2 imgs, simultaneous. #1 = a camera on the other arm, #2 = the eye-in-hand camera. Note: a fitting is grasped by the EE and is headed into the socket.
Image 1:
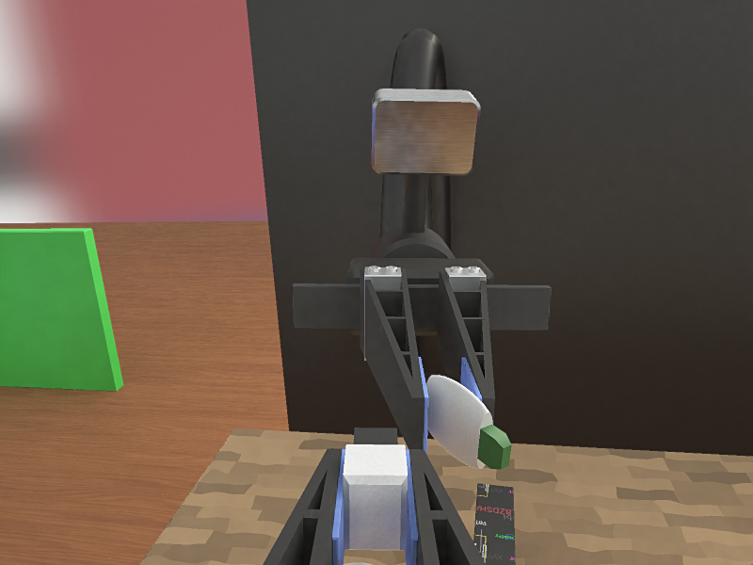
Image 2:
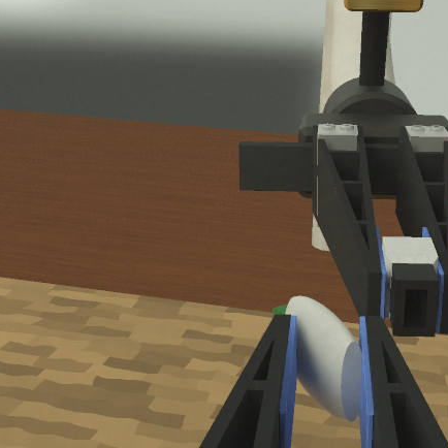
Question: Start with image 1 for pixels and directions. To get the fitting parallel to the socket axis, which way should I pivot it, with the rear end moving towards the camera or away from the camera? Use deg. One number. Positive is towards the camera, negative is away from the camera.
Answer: -13

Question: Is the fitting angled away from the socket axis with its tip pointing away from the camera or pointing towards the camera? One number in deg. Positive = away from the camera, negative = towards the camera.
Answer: 13

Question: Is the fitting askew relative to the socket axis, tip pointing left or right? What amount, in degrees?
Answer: Right, 31 degrees

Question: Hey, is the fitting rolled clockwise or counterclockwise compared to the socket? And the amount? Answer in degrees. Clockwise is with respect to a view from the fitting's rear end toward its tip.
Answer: 0 degrees

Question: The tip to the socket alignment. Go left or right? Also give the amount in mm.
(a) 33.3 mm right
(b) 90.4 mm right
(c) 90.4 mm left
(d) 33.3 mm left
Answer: d

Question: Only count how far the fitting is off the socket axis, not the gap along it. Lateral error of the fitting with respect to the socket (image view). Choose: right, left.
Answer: Right

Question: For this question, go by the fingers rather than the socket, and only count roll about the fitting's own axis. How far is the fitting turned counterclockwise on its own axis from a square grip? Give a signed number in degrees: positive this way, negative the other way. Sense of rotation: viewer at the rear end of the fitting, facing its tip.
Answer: 2

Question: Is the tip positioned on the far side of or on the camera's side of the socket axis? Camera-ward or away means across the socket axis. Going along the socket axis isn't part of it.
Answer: Far side

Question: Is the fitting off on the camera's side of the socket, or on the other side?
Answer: the other side

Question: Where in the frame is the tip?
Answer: [506, 457]

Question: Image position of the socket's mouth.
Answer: [375, 455]

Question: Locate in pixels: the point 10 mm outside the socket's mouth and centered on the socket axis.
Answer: [375, 435]

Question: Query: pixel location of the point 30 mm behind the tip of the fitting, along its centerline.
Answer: [434, 404]

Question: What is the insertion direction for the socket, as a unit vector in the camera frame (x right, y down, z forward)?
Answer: [-0.01, 0.25, -0.97]

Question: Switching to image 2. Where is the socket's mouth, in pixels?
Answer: [415, 308]

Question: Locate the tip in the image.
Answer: [278, 318]

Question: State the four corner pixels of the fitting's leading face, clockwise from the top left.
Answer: [272, 308], [283, 305], [283, 329], [273, 332]

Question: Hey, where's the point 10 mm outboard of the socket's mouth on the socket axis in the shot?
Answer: [421, 331]

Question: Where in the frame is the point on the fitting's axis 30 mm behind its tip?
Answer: [346, 376]

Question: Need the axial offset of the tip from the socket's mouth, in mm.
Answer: 2.8 mm

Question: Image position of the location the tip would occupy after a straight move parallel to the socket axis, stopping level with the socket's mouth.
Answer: [279, 312]

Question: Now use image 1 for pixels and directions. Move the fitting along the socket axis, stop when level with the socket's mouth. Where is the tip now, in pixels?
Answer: [508, 463]
